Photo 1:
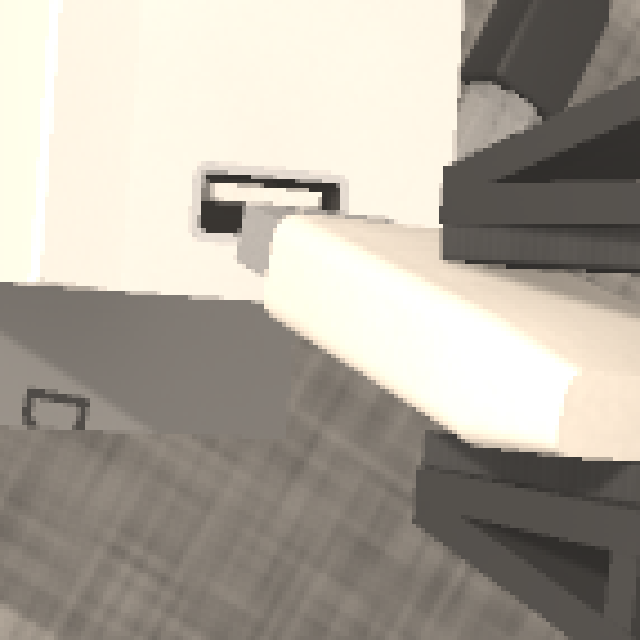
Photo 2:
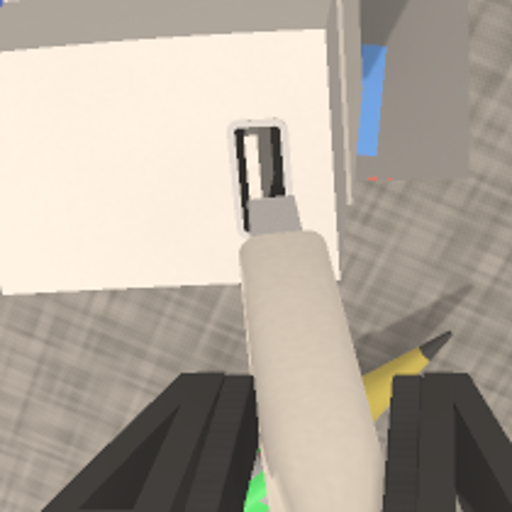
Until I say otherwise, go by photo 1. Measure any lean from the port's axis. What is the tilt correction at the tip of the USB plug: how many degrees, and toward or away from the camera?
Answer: 2.0° toward the camera

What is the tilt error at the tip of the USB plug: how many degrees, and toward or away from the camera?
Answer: 2.0° away from the camera

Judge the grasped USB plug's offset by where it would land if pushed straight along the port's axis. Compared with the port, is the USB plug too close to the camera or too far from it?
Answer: Too close

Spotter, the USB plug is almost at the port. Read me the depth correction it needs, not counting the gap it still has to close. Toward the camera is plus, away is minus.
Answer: -2 mm

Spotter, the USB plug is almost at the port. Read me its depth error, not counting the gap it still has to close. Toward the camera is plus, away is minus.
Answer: +2 mm

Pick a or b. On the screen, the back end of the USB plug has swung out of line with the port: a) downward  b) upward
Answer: a

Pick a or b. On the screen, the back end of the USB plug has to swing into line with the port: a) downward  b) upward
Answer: b

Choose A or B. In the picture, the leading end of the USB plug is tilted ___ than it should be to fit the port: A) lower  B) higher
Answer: B

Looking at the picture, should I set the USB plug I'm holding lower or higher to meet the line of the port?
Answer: higher

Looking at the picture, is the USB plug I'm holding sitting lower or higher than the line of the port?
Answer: lower
